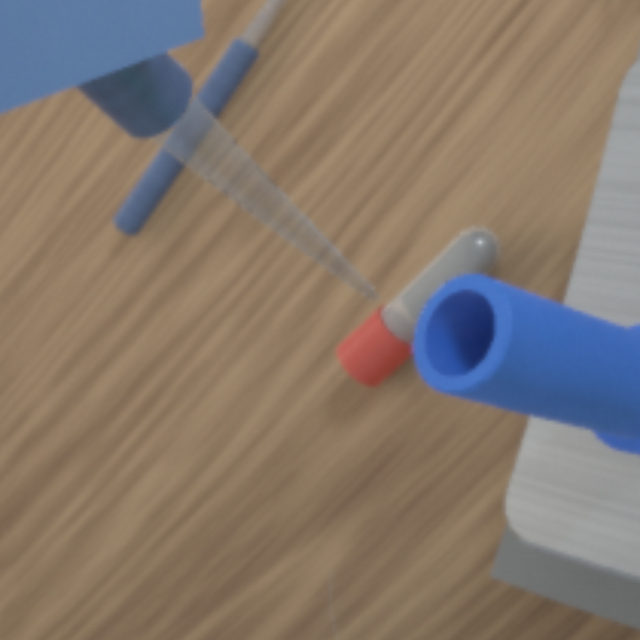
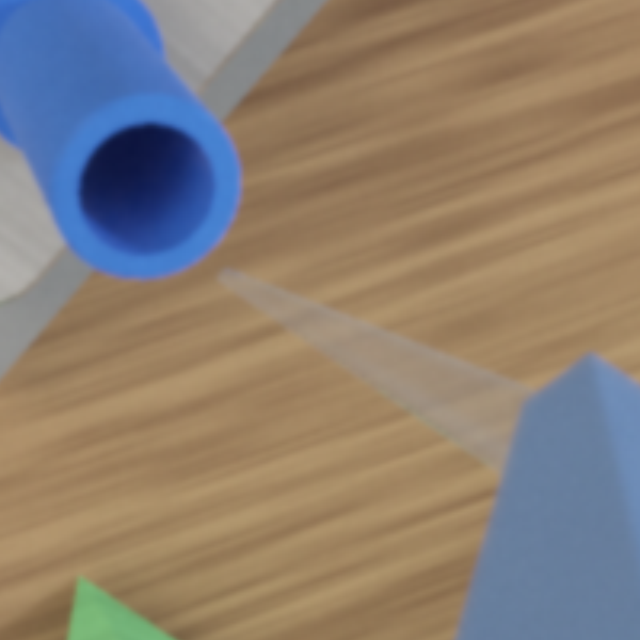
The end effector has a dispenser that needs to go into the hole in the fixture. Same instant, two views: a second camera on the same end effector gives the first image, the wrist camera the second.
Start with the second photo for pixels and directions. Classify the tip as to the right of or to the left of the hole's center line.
right
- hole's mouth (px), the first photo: (459, 333)
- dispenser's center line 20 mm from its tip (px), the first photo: (278, 212)
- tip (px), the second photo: (225, 276)
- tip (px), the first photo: (375, 297)
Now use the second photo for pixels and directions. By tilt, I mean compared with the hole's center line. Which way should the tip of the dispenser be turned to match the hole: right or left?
Right
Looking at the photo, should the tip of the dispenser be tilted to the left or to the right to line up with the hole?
To the right.
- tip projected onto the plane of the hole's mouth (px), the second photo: (174, 200)
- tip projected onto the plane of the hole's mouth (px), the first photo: (475, 331)
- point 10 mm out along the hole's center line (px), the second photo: (173, 230)
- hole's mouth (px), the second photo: (147, 189)
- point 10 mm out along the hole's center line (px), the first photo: (403, 314)
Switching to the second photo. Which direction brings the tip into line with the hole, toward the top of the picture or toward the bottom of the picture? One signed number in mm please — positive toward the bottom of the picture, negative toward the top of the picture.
-1.1
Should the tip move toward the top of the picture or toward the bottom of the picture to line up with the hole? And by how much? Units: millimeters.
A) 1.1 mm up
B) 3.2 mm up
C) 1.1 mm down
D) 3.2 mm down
A
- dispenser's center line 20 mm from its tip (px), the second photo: (382, 359)
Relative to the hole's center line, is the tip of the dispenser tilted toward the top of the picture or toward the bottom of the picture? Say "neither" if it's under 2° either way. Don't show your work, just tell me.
down
